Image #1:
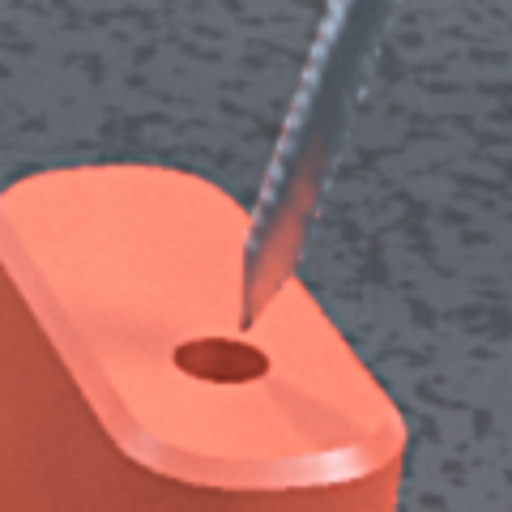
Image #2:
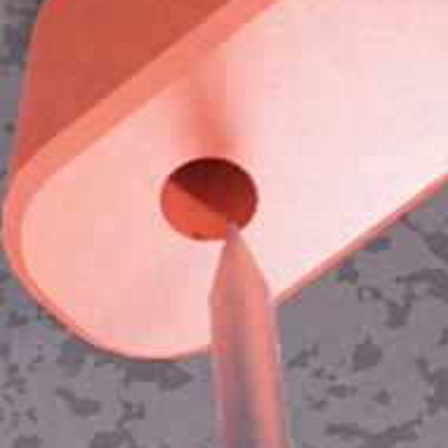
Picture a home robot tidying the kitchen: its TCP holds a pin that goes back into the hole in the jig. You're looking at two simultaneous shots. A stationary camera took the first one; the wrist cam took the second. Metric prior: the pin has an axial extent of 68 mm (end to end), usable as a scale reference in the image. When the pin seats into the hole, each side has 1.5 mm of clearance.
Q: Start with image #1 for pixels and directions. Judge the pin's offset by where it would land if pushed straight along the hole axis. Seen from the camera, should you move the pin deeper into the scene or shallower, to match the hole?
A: Shallower
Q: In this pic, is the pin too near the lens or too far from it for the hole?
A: Too far
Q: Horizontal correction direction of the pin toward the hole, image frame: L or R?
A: L
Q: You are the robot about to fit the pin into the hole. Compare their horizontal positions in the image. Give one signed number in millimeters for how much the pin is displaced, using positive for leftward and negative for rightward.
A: -1.5 mm
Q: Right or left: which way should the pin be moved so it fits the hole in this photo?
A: left
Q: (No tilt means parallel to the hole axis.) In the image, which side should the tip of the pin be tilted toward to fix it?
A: Right
